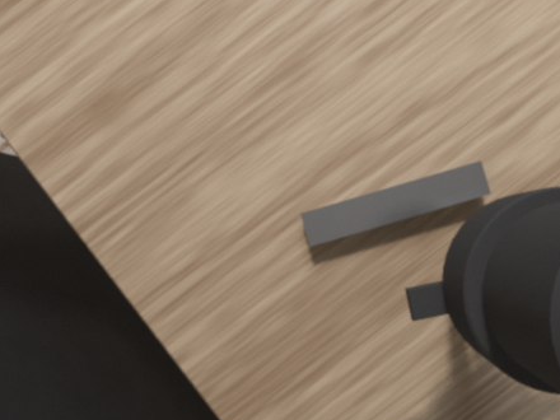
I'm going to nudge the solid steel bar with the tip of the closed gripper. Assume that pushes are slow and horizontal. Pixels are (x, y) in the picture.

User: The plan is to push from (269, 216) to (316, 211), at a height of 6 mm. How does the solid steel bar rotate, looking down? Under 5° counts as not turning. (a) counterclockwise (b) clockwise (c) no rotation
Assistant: c

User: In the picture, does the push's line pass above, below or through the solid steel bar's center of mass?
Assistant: Through it

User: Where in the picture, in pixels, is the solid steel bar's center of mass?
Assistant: (393, 204)

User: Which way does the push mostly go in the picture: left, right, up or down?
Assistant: right
